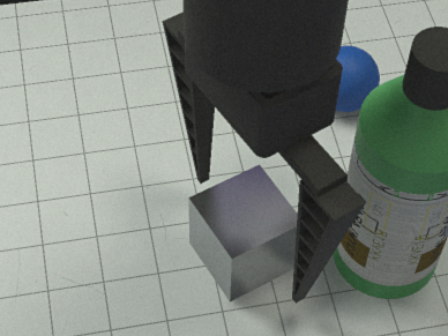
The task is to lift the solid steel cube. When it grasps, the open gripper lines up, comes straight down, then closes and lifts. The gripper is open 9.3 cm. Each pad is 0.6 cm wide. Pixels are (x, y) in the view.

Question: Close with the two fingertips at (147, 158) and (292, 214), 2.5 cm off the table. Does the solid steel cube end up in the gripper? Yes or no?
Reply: No
